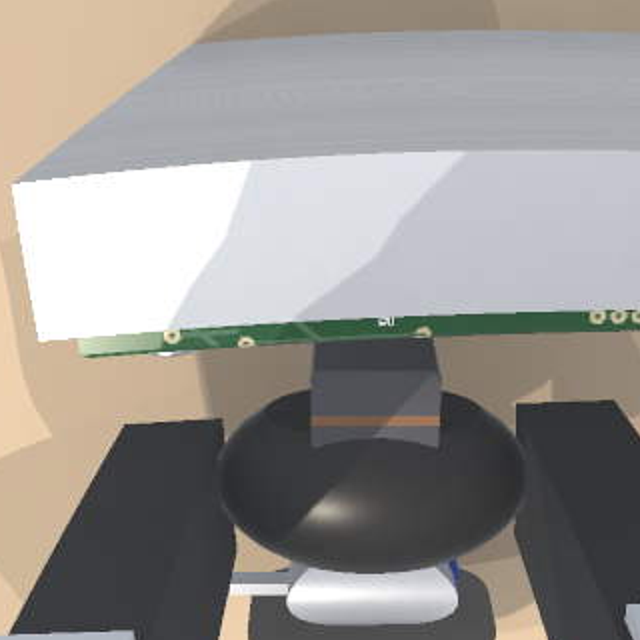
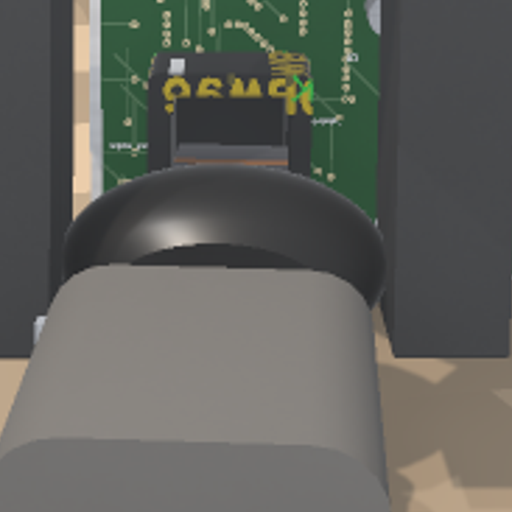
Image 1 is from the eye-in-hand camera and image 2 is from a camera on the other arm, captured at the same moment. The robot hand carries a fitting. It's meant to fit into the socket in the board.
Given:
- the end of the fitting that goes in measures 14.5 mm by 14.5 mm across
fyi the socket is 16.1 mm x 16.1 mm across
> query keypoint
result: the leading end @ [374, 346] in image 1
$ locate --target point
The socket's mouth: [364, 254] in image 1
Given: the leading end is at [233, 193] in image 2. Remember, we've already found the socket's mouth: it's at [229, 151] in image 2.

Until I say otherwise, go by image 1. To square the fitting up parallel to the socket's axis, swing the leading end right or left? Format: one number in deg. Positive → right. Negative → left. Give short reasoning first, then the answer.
Leading end at [374, 346]
30 mm back along its center line: [371, 558]
If it were straight, that would be at [384, 558]
The difference has a component of 12.3 px left
At about 7.64 px/mm, that's 12.3 / 7.64 = 1.6 mm
Its back end leans asin(1.6 / 30) = 3° that way, so its leading end points right
So: -3
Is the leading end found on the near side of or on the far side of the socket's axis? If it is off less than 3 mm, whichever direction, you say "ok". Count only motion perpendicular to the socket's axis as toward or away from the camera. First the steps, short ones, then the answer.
Image 1: leading end at [374, 346], socket at [364, 254]
Image 2: leading end at [233, 193], socket at [229, 151]
Let g be the gap along the axis, d the offset away from image 1's camera, and s the offset to the right in image 1
s ≈ 0.7 mm
In image 1 it looks 10.7 mm out along the axis: 0.95 g - 0.31 d = 10.7
In image 2 it looks 5.4 mm out along the axis: 0.41 g + 0.91 d - 0.01 s = 5.4
Solving: g = 11.5 mm, d = 0.8 mm
So: ok
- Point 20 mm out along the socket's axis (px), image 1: [371, 414]
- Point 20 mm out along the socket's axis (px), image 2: [227, 217]
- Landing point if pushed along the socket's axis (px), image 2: [234, 157]
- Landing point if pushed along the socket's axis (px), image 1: [370, 252]
